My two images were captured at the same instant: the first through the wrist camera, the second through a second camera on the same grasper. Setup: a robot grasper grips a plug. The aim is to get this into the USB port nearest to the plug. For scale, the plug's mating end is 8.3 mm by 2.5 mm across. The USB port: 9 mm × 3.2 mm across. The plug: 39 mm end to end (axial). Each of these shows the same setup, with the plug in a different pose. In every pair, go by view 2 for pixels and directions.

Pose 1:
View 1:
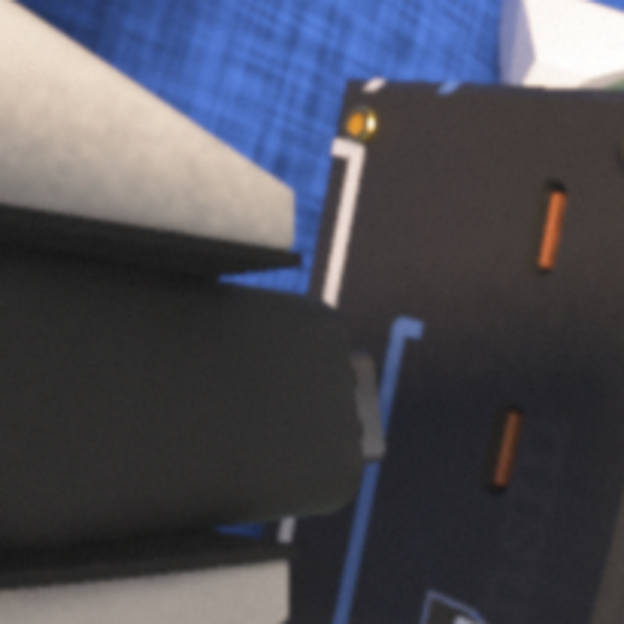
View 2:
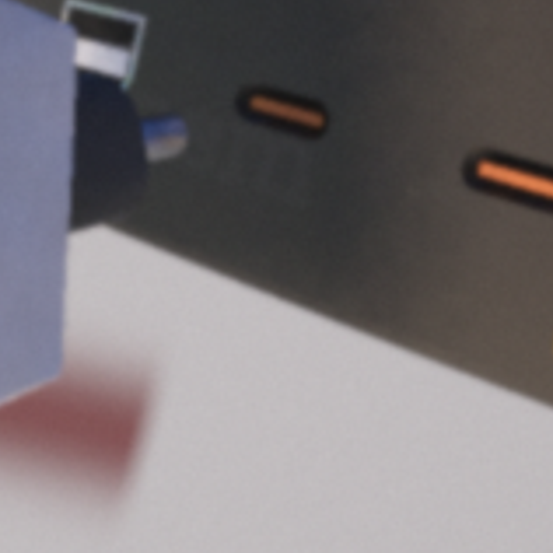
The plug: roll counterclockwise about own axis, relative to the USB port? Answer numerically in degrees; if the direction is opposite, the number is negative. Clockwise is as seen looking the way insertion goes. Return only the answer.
+23

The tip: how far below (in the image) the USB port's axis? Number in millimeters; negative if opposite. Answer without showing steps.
+2.9

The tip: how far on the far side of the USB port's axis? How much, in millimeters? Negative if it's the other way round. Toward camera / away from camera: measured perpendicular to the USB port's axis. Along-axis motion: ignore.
-4.0

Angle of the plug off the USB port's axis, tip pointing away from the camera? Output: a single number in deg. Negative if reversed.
+1
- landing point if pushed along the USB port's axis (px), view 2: (321, 152)

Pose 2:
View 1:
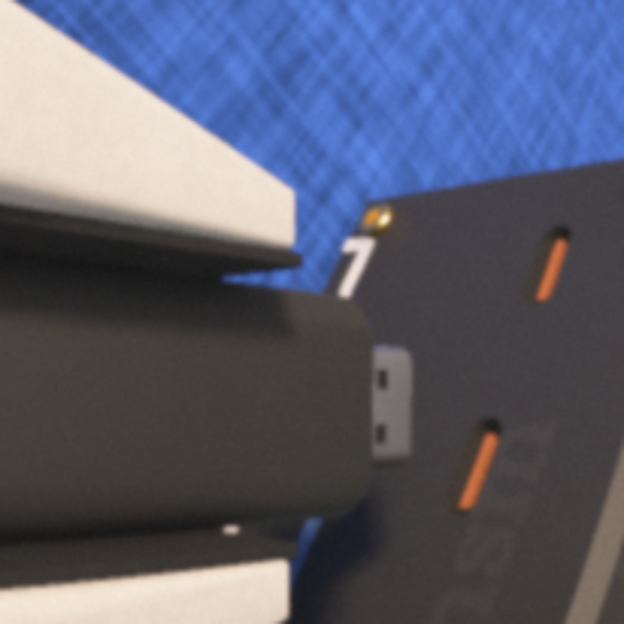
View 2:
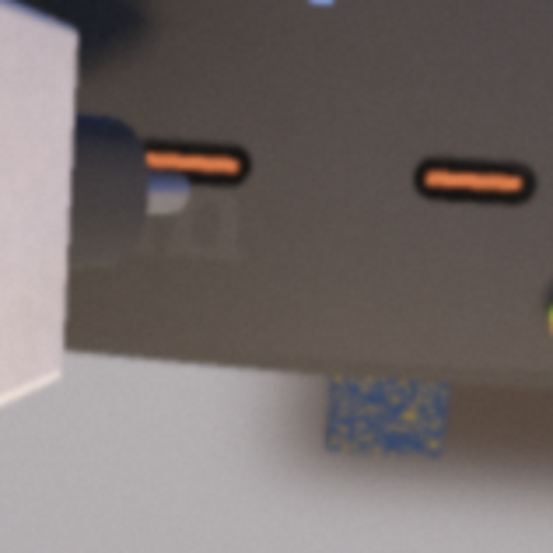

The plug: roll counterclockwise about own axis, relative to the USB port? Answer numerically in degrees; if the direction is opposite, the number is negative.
+1

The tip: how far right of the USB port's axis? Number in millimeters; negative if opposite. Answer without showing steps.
-2.0

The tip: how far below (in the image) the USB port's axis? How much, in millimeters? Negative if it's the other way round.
+2.0
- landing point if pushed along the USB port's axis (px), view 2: (160, 191)

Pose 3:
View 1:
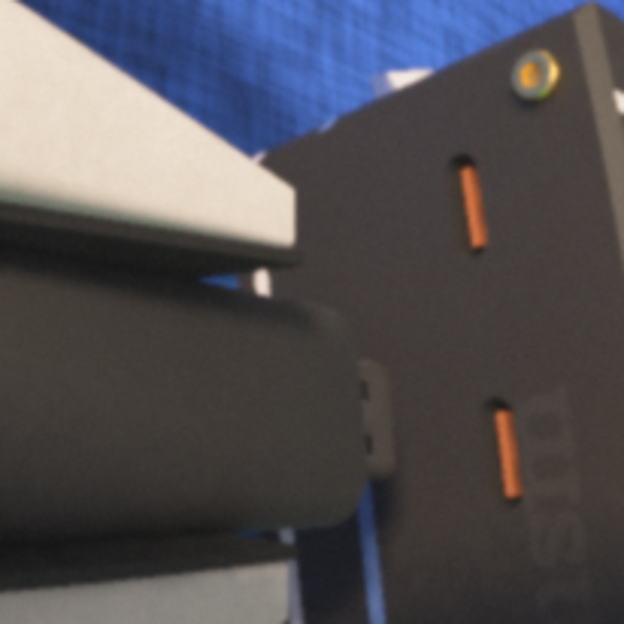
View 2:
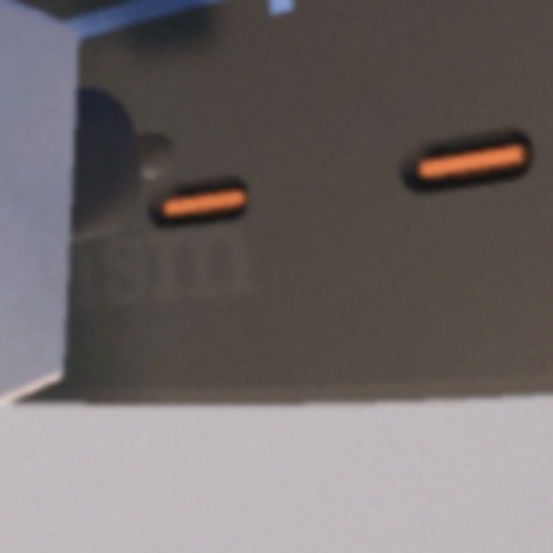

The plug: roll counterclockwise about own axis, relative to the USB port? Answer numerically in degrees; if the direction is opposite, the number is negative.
-1

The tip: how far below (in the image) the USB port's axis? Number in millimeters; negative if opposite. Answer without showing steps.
-2.7

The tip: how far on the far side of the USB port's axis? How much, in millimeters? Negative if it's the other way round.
-2.7

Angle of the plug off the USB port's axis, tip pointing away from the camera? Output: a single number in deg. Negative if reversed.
+2
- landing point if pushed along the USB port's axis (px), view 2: (228, 163)

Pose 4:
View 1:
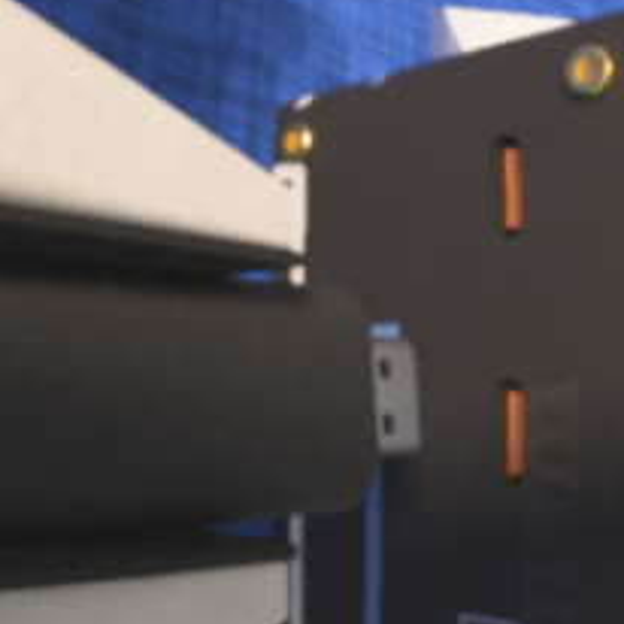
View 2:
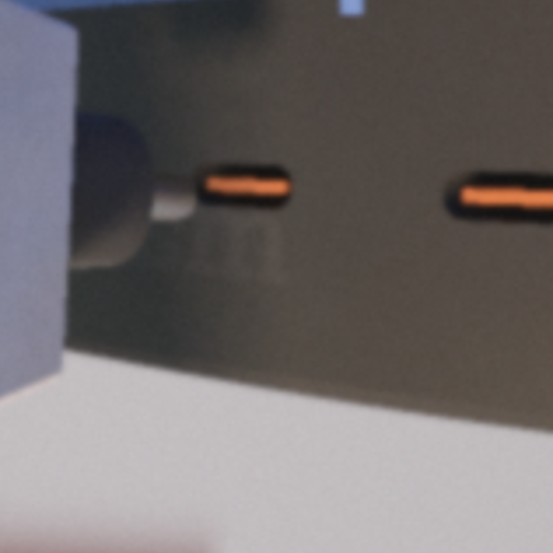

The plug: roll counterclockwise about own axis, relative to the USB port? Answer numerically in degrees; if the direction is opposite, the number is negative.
+5

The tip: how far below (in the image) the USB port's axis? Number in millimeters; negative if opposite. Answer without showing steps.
+1.0

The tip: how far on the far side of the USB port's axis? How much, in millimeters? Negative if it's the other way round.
-3.0

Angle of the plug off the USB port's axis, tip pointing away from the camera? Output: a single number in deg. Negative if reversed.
-1
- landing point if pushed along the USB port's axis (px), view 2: (273, 201)

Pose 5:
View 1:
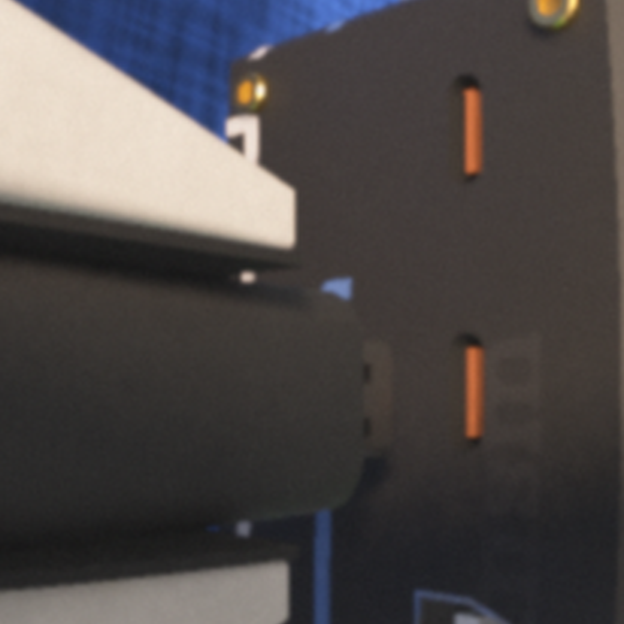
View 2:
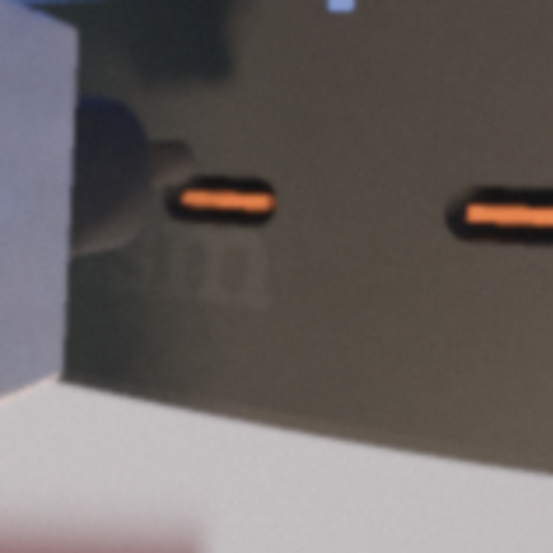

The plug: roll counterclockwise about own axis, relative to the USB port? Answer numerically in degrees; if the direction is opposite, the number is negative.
0

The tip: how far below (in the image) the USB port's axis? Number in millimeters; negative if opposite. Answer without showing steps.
-2.4

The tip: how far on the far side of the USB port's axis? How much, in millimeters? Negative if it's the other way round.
+0.6

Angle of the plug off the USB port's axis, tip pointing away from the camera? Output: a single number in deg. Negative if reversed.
-1
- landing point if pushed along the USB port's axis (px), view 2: (211, 162)

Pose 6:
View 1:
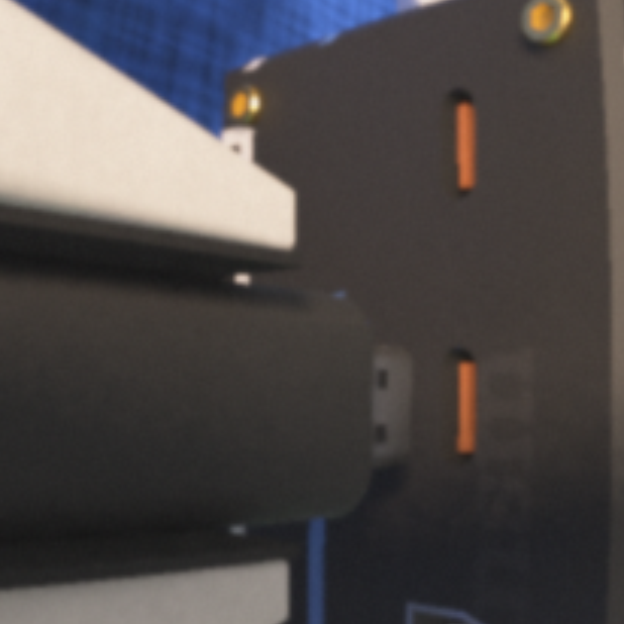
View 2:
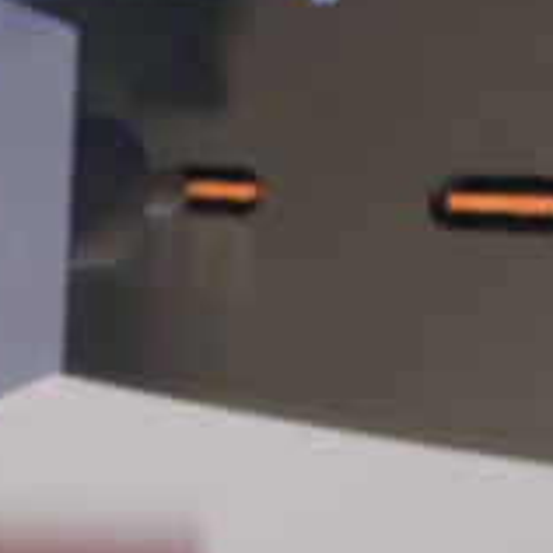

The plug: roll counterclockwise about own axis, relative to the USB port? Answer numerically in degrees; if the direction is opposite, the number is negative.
0

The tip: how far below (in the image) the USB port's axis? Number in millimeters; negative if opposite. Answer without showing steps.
0.0

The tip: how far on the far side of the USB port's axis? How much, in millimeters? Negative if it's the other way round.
0.0

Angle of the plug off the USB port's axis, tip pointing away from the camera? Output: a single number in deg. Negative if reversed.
0
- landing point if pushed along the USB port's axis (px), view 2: (203, 189)
